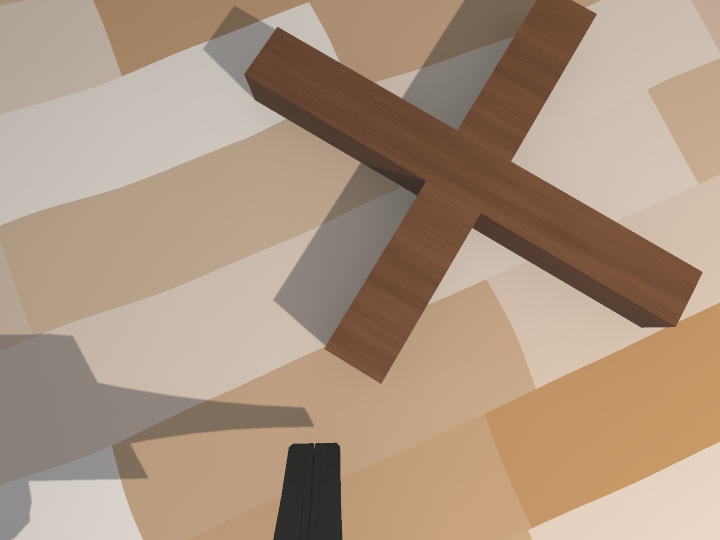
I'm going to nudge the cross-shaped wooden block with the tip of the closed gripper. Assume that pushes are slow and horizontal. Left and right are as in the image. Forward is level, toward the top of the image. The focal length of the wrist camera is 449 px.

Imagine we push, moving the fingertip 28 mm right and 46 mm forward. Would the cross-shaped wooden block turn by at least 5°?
No.

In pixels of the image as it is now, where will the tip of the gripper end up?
(411, 283)
